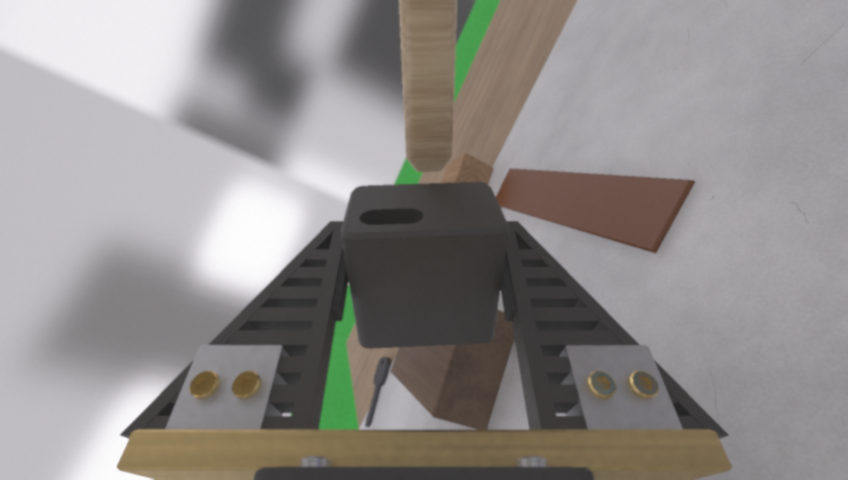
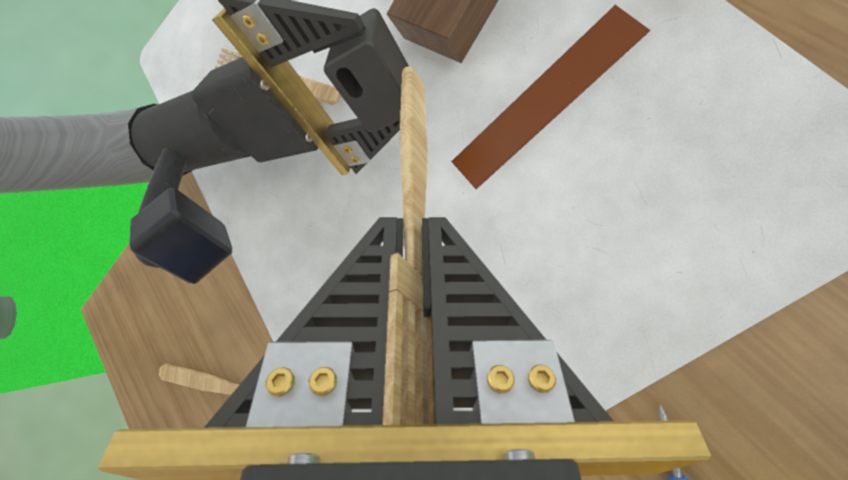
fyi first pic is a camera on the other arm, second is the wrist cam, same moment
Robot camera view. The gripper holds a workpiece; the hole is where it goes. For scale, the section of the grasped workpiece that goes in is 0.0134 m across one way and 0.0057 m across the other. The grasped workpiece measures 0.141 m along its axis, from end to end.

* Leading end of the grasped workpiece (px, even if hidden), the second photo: (413, 76)
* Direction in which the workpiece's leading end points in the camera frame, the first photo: [0.01, 0.83, 0.56]
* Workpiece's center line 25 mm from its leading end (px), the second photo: (413, 107)
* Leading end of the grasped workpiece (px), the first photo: (429, 169)

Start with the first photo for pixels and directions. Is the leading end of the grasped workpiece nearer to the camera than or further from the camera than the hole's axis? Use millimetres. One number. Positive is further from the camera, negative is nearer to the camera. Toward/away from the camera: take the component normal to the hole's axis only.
27
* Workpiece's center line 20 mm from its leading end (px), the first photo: (428, 98)
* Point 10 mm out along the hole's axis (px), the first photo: (388, 176)
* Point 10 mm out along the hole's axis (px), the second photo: (347, 94)
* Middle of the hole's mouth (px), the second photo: (349, 83)
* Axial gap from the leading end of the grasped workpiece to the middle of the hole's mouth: 0 mm

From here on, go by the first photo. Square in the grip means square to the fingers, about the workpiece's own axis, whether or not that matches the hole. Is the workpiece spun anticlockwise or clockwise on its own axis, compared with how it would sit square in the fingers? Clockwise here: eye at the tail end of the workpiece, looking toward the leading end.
Anticlockwise

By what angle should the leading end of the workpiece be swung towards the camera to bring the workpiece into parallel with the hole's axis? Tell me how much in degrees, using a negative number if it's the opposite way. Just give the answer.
0

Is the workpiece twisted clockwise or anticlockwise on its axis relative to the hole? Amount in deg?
3 degrees anticlockwise

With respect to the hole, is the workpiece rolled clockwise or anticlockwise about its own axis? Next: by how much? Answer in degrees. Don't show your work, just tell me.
3 degrees anticlockwise
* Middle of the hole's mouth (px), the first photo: (391, 216)
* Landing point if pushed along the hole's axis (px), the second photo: (413, 76)
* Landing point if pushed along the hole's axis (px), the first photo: (429, 169)
